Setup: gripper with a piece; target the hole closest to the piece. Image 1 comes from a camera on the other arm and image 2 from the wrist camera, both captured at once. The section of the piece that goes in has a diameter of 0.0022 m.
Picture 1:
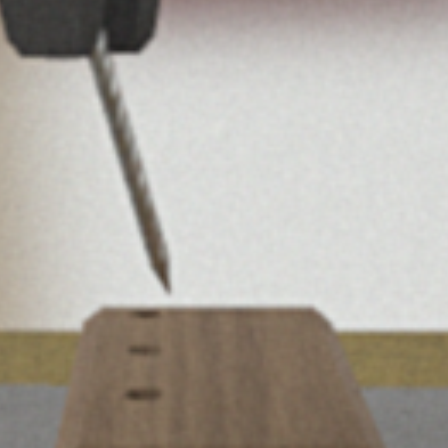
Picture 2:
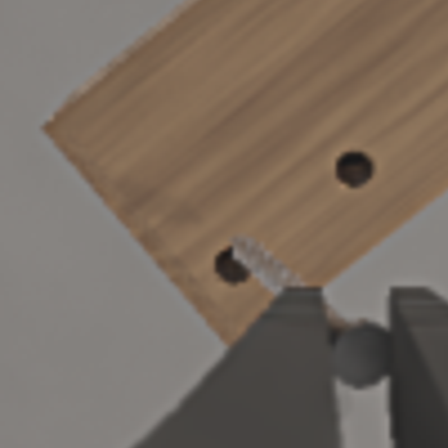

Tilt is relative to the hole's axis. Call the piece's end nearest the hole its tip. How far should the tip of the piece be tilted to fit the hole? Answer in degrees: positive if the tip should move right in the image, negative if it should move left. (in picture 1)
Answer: -15°
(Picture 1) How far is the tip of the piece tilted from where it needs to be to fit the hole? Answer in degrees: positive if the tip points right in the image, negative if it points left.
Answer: +15°
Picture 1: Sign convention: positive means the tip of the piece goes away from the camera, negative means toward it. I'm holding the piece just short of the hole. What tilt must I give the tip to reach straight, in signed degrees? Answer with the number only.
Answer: -13
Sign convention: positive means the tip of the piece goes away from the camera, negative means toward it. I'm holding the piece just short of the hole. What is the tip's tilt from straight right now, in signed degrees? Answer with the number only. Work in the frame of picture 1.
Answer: 13
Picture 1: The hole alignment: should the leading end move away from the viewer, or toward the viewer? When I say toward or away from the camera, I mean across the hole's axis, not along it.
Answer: Away
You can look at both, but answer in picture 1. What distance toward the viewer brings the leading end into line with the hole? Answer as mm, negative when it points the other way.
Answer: -2.0
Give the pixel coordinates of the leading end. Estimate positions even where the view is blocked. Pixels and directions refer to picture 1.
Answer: [169, 294]
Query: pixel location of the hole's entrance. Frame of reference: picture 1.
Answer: [147, 313]
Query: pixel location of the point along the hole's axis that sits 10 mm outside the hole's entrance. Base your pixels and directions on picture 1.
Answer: [146, 214]
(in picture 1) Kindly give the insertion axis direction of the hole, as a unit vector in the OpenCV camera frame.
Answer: [0.00, 0.93, 0.37]
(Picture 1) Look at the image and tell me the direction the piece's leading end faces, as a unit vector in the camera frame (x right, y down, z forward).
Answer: [0.26, 0.80, 0.54]
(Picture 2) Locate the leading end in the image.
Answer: [233, 238]
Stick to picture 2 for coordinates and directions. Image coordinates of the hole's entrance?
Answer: [233, 265]
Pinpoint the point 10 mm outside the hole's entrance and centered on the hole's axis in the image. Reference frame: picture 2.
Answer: [229, 294]
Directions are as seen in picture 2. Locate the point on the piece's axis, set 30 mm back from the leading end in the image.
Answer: [362, 354]
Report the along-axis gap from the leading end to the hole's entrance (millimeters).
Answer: 2.4 mm
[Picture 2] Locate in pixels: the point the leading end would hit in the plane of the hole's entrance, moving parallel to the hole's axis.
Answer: [234, 231]
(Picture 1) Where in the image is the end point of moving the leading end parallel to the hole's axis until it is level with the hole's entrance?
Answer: [169, 317]
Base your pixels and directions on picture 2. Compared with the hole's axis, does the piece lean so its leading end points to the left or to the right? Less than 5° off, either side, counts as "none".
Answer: Left
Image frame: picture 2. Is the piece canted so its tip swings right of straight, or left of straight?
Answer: Left
